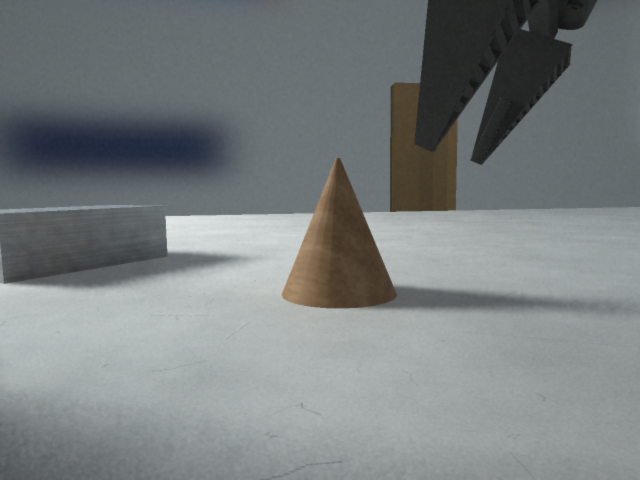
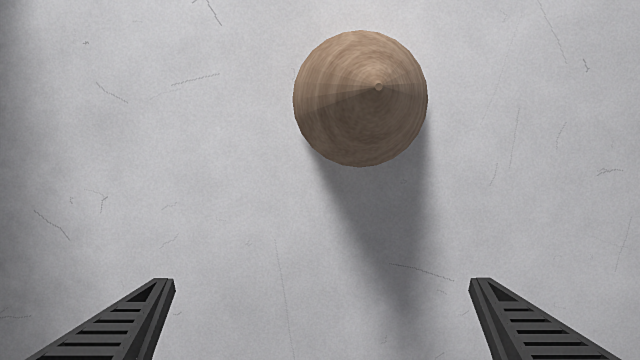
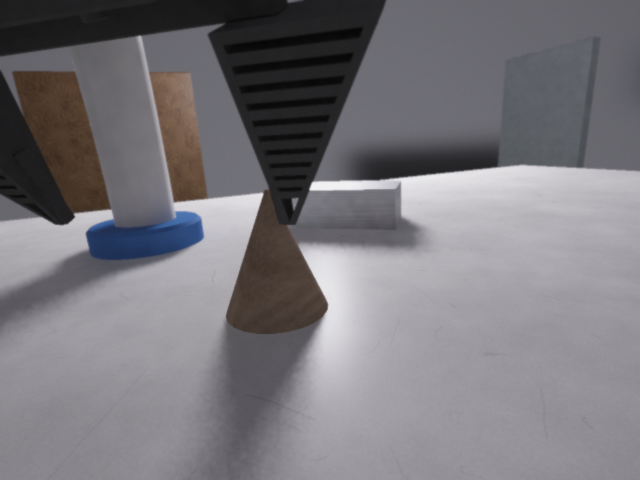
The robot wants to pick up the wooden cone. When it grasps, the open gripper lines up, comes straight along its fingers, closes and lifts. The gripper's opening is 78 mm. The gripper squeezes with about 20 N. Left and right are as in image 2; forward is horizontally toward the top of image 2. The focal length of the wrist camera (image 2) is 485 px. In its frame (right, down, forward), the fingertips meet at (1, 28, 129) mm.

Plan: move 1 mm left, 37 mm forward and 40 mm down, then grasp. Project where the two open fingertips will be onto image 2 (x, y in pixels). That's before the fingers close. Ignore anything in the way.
(203, 141) and (433, 141)

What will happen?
A finger catches its edge, and pushes it aside.
